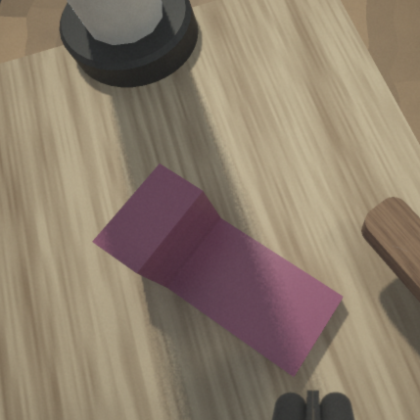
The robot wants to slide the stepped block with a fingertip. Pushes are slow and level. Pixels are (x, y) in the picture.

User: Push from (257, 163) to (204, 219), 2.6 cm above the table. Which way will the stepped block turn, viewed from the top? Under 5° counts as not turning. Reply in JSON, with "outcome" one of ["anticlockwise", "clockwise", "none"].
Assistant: {"outcome": "anticlockwise"}
